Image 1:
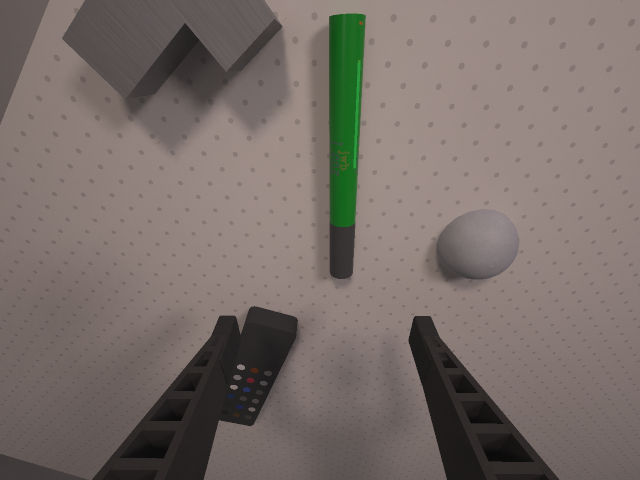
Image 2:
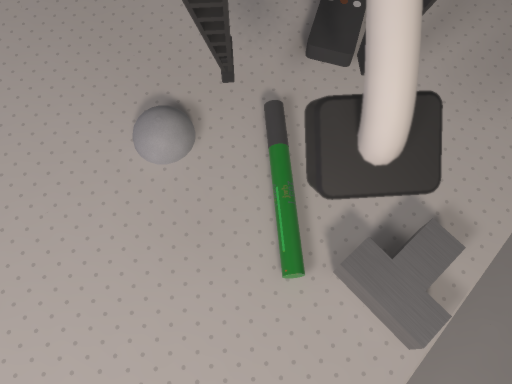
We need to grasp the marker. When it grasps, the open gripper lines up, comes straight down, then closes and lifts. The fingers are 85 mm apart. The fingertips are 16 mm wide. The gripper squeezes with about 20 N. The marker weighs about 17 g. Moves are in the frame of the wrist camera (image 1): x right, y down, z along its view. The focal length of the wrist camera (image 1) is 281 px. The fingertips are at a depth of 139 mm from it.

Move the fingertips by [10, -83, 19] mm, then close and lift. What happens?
It's held firmly, and lifts cleanly.

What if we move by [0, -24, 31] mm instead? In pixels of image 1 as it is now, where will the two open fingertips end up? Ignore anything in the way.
[254, 272] and [393, 272]

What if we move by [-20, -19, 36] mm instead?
[224, 279] and [359, 279]

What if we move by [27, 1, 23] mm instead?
[296, 317] and [443, 317]

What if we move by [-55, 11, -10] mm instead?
[114, 357] and [297, 358]
